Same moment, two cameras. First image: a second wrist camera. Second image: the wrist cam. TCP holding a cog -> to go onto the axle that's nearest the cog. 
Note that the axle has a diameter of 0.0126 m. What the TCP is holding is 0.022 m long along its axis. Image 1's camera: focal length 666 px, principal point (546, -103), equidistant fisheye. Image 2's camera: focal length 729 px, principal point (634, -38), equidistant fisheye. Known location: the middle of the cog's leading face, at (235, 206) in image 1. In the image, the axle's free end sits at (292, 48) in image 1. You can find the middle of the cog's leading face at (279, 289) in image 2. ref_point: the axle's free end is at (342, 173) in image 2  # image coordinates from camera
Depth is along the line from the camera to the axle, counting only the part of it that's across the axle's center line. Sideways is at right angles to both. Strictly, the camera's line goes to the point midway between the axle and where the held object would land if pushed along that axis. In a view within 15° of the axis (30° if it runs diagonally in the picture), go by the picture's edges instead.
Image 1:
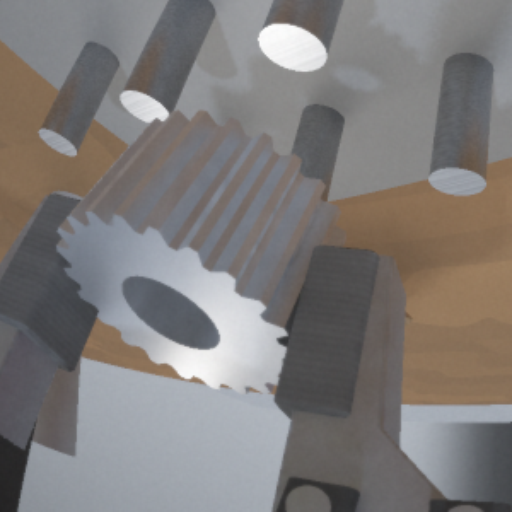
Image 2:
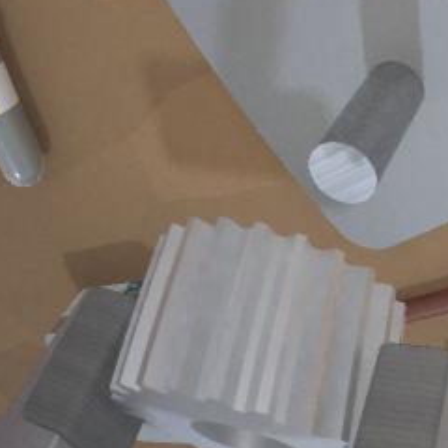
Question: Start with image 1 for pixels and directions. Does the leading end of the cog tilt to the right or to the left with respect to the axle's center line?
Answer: right

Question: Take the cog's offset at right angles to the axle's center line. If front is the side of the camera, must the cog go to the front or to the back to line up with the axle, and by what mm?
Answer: To the front, 2 mm.

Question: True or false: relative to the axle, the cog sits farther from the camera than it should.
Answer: True

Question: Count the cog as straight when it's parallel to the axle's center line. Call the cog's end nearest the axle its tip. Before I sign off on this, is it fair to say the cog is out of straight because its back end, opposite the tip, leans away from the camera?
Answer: No

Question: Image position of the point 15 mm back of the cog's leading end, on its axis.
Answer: (193, 275)

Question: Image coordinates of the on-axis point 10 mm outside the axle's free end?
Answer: (277, 93)

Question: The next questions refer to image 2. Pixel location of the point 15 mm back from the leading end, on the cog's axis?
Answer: (257, 388)

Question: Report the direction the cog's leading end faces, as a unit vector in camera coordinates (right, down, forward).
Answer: [-0.05, -0.60, 0.80]

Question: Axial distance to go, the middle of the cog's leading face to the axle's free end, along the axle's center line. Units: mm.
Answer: 31 mm

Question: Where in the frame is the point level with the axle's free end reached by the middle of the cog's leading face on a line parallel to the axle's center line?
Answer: (350, 168)

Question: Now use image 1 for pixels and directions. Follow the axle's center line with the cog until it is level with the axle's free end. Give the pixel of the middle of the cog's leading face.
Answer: (284, 52)

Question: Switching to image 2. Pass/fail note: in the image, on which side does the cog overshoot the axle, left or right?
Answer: Right

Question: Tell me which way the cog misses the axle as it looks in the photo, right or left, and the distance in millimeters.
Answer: Right, 1 millimeter
